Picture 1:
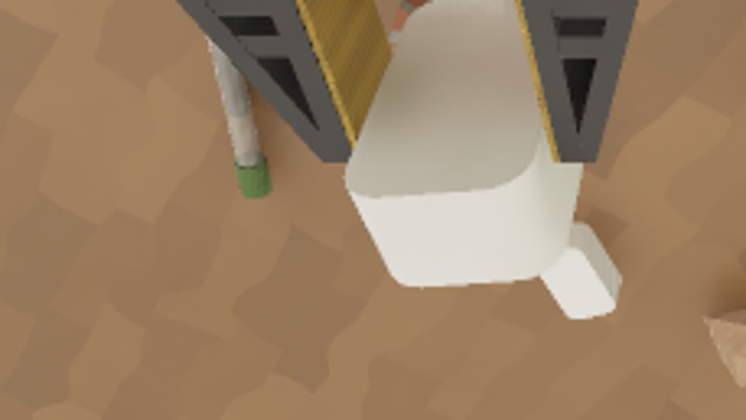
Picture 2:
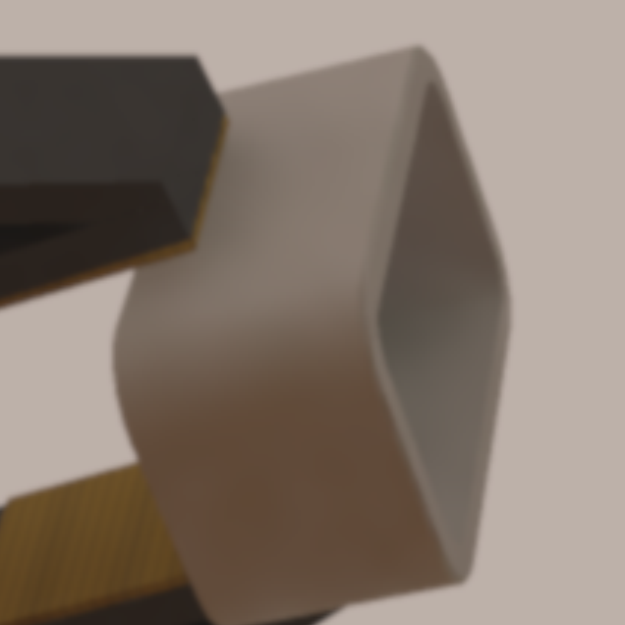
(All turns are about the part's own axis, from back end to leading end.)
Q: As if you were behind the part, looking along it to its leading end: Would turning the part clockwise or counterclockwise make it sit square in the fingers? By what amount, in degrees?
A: Clockwise, 2°
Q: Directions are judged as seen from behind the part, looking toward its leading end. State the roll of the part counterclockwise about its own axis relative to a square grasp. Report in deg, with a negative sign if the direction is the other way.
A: 2
